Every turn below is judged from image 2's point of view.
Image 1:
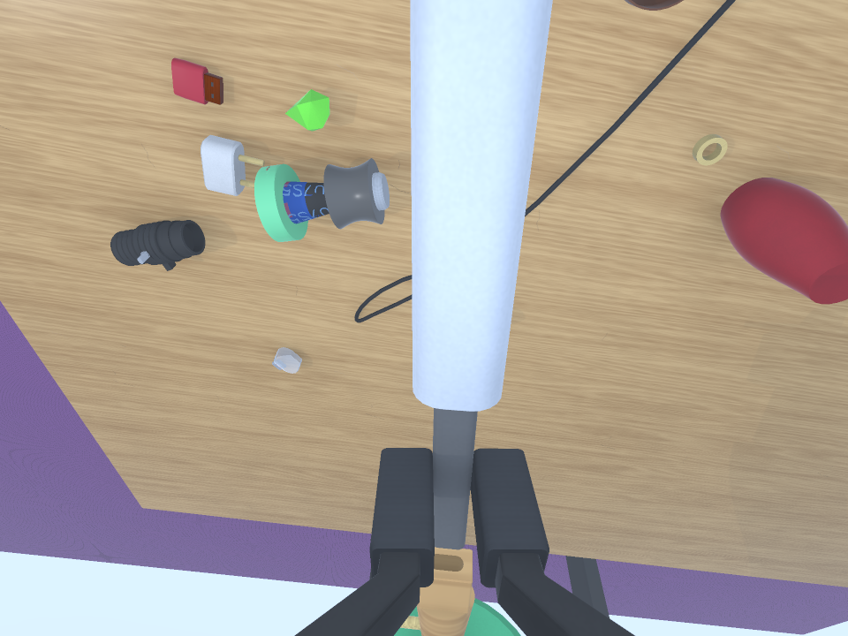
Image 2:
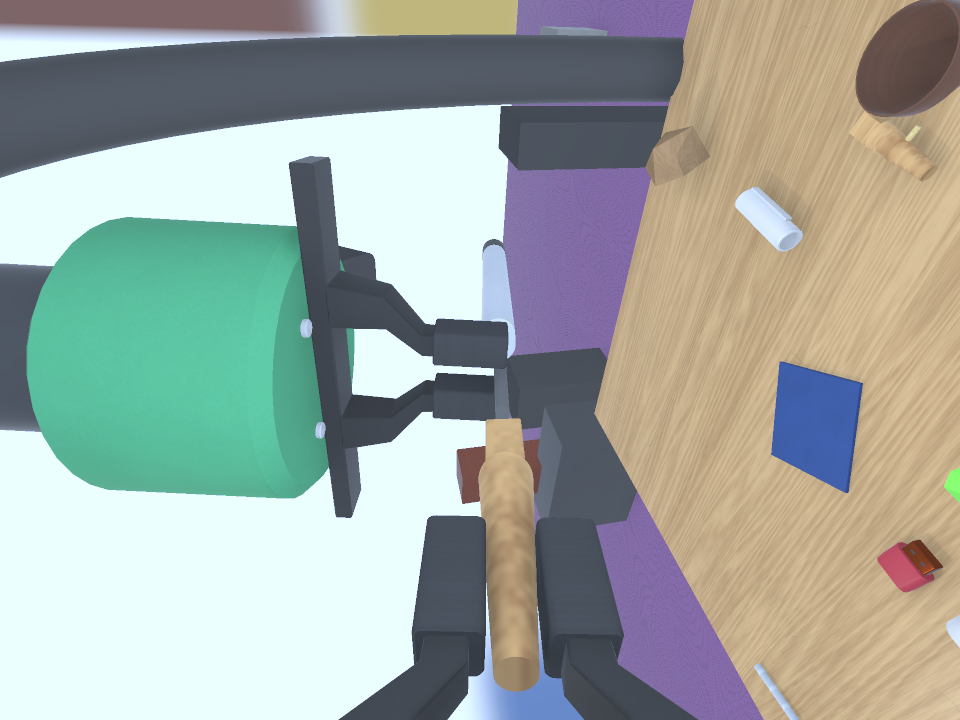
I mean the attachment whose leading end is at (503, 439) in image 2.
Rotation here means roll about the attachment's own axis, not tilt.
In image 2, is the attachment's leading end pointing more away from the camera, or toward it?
away
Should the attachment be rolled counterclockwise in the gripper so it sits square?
no
